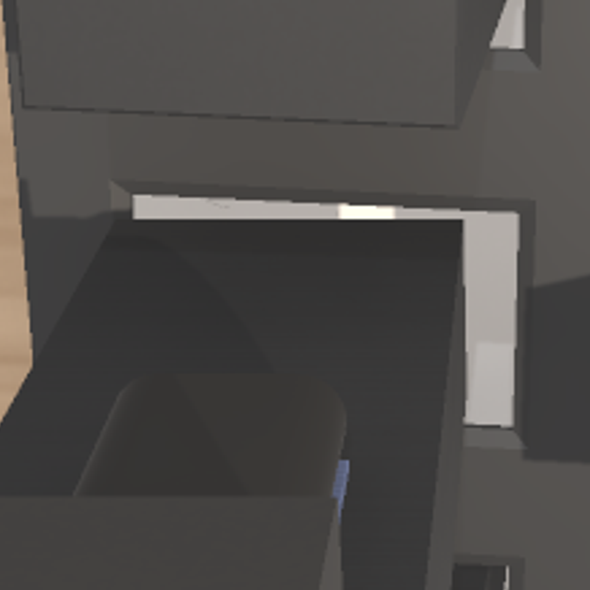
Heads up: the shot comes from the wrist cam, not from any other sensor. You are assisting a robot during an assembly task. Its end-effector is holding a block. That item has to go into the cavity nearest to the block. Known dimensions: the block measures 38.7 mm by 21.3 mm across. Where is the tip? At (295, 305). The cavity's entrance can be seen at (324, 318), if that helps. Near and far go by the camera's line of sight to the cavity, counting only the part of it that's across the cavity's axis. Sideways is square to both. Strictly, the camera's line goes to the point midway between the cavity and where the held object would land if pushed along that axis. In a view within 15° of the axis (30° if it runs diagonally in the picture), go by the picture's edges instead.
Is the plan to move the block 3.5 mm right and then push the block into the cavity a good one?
No. Swing the block's back end 4 degrees left, pivoting on its tip. Then make that move, and slide it straight in.

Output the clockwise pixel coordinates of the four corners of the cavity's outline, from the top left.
(128, 197), (518, 216), (511, 433), (141, 413)

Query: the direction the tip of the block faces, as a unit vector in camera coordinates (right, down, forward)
[0.00, -0.46, 0.89]

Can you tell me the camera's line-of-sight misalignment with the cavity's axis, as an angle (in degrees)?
23 degrees

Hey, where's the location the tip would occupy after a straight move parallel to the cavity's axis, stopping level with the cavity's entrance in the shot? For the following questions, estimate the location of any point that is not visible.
(299, 297)

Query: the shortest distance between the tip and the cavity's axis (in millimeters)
3.7 mm
